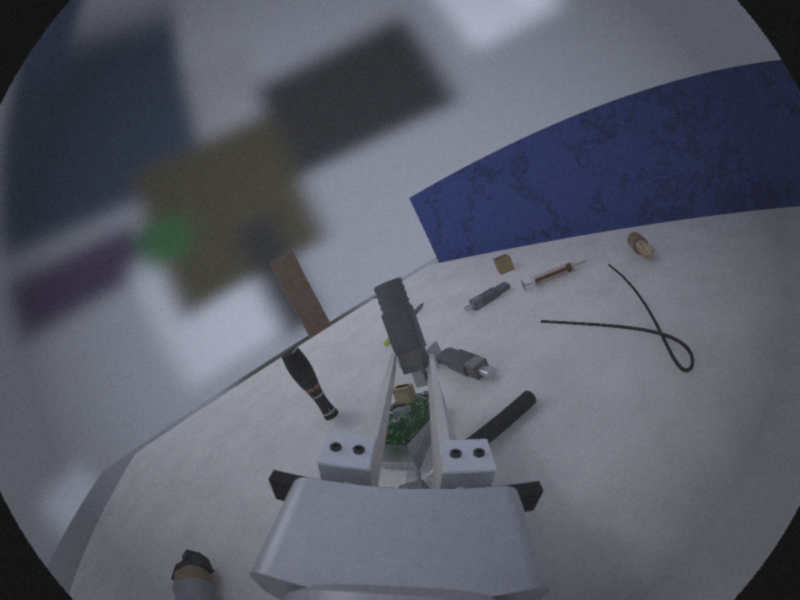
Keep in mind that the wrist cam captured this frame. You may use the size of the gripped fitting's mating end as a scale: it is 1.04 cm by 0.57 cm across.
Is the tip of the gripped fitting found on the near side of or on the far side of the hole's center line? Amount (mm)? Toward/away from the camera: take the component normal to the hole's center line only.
Unclear from this view: probably between 34.0 mm to the near side and 21.0 mm to the near side. I'd look again from closer, or from another side.
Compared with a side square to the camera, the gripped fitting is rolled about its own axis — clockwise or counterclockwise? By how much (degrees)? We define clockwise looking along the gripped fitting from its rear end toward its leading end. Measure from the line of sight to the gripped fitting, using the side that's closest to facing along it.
Unclear from this view: probably between 54.0 deg clockwise and 23.0 deg clockwise. A closer look or another angle would help.
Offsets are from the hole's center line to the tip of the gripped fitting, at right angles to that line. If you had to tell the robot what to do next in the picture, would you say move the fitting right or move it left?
I'd say move it left.
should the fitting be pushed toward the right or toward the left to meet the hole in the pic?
toward the left
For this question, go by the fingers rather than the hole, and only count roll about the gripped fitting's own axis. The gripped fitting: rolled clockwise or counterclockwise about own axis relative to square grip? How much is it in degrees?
Unclear from this view: somewhere between 49.0 deg clockwise and 18.0 deg clockwise. I'd look again from closer, or from another side.
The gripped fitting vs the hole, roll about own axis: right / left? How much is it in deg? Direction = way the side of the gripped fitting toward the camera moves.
Hard to tell from this view: somewhere between 21.0 deg left and 10.0 deg right. A closer look or another angle would help.
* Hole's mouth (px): (401, 386)
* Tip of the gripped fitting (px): (423, 385)
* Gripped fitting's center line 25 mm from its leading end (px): (411, 351)
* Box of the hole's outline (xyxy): [395, 383, 408, 388]
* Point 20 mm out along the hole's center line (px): (394, 362)
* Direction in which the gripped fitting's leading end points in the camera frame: [0.33, 0.94, -0.08]
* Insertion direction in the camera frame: [0.29, 0.96, -0.05]
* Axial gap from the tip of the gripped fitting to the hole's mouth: 2.5 mm
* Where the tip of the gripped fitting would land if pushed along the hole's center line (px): (424, 388)
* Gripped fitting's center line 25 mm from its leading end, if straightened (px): (412, 351)
